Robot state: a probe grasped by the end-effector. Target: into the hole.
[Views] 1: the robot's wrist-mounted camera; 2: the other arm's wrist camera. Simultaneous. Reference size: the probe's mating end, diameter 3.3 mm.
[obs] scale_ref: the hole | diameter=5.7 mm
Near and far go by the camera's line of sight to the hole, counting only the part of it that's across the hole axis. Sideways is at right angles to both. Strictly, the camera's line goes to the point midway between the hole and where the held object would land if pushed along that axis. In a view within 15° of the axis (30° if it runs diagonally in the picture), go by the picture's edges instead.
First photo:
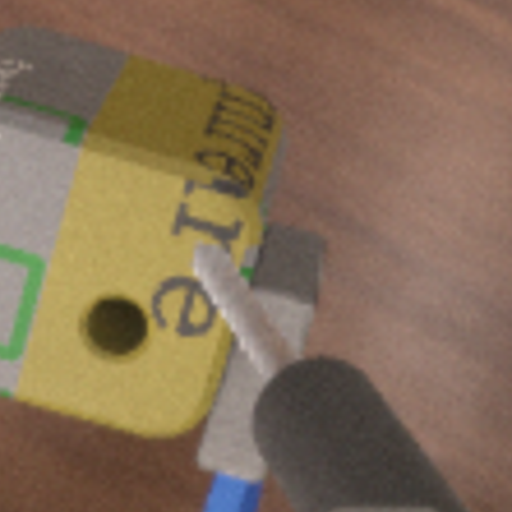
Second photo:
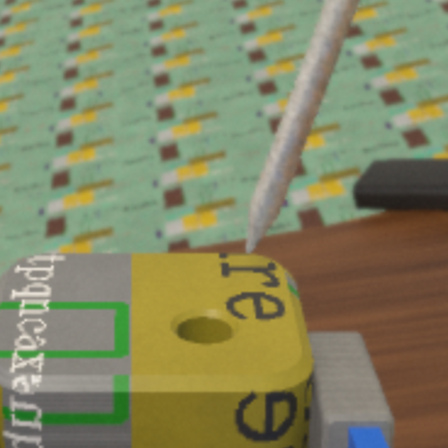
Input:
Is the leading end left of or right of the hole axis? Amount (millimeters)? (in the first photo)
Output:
right, 4.2 mm

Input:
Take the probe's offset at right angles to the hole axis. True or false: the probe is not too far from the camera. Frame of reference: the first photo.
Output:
True

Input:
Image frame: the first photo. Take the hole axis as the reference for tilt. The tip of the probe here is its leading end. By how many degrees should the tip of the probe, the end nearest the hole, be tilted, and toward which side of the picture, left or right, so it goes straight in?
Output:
17° to the right

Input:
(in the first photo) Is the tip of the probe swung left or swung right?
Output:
It's swung left.
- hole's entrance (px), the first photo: (116, 328)
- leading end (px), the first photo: (198, 245)
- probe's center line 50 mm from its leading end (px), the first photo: (345, 462)
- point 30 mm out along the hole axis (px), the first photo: (60, 462)
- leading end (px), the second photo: (248, 252)
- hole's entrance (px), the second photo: (204, 325)
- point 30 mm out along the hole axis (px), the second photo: (211, 40)
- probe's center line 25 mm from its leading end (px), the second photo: (329, 34)
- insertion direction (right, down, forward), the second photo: [0.00, 0.92, 0.39]
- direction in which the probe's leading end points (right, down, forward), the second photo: [-0.31, 0.91, 0.28]
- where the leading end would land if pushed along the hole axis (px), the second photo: (247, 273)
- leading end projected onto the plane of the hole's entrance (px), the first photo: (201, 235)

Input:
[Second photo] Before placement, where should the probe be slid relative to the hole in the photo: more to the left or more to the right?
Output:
It should be slid more to the left.

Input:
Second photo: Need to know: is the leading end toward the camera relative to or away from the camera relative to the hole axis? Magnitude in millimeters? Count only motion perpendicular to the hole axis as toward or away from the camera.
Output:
away, 11.4 mm

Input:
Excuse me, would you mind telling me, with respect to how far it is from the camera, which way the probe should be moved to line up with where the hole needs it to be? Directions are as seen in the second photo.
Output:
Nearer the camera
